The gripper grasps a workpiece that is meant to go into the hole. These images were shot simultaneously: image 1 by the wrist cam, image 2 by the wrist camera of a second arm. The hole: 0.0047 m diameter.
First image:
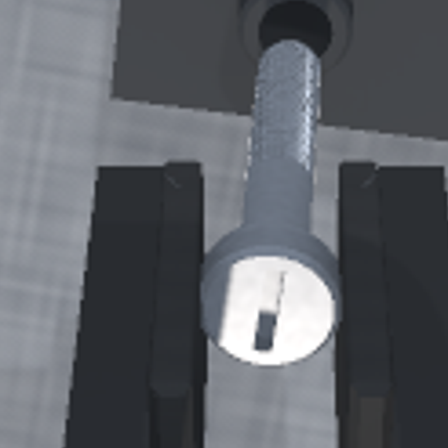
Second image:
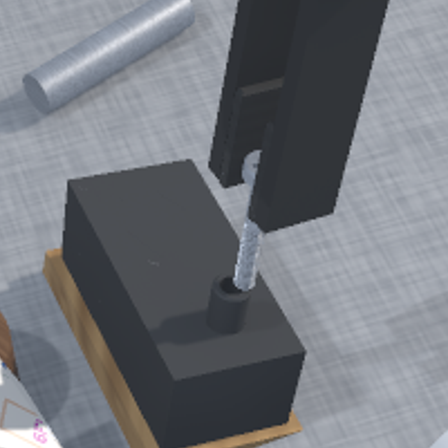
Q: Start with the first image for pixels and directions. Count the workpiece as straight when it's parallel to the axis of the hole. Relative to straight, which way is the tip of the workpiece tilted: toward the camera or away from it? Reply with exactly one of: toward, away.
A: away
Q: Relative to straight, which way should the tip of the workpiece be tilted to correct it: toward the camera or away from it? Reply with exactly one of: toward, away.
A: toward
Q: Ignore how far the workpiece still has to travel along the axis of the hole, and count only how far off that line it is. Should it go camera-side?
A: Yes.
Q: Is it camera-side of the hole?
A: No.
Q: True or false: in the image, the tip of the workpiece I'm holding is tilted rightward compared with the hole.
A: True
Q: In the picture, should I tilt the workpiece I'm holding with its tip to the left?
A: Yes
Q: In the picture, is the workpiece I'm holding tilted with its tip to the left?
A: No
